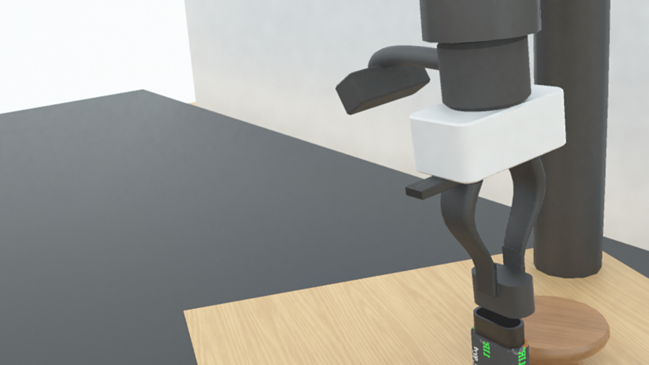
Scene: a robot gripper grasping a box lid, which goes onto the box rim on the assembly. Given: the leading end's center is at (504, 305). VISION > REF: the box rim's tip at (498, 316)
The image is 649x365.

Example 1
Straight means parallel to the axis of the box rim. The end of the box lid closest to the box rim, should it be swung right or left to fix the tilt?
It should be swung left.
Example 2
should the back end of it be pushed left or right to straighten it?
right
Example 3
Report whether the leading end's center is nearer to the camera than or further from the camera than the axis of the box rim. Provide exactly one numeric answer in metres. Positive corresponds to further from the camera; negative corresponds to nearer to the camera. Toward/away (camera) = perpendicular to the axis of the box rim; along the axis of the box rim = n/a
-0.005
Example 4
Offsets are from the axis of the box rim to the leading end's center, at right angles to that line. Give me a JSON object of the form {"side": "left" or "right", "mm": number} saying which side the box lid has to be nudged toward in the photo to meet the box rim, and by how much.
{"side": "left", "mm": 4}
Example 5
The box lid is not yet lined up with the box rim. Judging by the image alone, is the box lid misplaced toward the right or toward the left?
Toward the right
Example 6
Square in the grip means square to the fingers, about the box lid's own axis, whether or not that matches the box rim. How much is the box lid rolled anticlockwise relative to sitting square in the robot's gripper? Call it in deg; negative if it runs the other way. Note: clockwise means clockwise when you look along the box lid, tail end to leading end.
0
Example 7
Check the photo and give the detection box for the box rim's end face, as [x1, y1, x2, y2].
[473, 305, 523, 329]
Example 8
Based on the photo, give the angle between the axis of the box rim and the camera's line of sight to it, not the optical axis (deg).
60
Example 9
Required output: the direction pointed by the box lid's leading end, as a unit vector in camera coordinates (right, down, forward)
[0.15, 0.94, 0.31]
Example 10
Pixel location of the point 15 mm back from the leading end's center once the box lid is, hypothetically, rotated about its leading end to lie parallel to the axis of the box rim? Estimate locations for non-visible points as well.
(503, 285)
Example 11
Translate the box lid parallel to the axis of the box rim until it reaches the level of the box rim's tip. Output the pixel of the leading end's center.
(504, 320)
